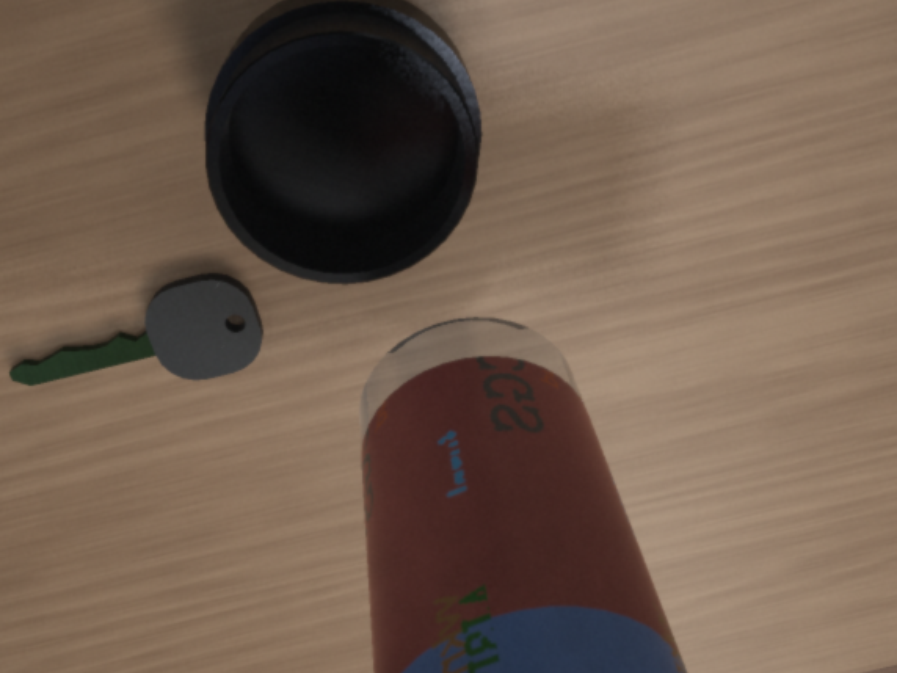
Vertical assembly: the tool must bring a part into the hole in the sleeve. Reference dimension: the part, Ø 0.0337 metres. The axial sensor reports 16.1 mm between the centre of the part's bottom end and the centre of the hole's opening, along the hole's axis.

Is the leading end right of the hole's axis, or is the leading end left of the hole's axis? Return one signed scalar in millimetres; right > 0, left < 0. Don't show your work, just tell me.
+16.2
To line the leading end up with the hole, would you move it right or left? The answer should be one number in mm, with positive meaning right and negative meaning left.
-16.2
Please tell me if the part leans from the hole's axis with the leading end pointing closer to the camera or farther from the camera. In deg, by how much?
Closer, 4.6 degrees
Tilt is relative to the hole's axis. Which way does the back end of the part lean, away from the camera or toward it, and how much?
Away from the camera, 4.6 degrees.
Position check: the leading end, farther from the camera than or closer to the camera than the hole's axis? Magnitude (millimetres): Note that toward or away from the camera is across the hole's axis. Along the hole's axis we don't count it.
Farther, 34.5 mm
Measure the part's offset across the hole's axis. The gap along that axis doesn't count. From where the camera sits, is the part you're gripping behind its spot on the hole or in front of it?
Behind
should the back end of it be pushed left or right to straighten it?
left
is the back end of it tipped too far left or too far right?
right
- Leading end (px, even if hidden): x=466, y=399
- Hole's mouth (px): x=342, y=164
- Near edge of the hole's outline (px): x=330, y=46
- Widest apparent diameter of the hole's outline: 246 px
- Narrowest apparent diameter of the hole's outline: 227 px
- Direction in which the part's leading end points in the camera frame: [-0.09, -0.40, 0.91]
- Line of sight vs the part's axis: 41.1 degrees
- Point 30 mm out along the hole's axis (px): x=338, y=251
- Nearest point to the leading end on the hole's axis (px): x=340, y=206
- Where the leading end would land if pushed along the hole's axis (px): x=456, y=342
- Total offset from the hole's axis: 38.2 mm
